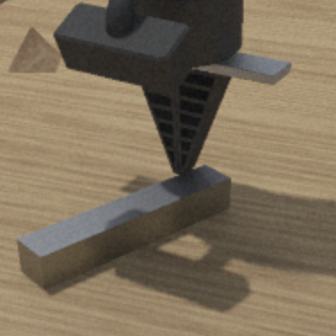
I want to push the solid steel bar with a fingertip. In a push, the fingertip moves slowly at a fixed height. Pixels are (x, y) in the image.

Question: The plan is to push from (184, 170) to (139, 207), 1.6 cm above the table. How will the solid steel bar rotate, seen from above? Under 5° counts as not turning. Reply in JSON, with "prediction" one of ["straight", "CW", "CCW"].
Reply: {"prediction": "CW"}
